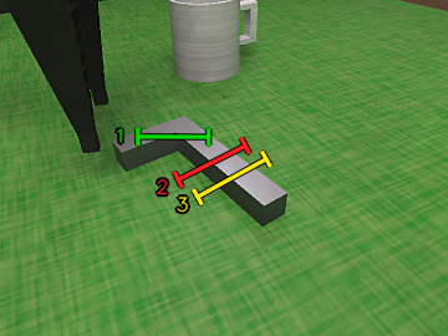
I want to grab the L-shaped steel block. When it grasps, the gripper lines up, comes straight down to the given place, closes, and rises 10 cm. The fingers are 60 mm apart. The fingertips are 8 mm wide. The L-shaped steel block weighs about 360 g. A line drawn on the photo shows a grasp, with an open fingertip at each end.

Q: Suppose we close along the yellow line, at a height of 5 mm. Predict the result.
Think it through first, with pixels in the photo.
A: Open fingertips: [197, 196] and [266, 159]
Way in: clear.
The fingers overlap it by 11 mm from their tips.
Width at the pads: 17 mm
Once gripped, the pads press on it head-on.
Weight: about 360 g
Center of mass: [196, 157], 30 mm horizontally from the middle of where it's gripped
The pads can hold that.
Answer: It's held firmly, and lifts cleanly.
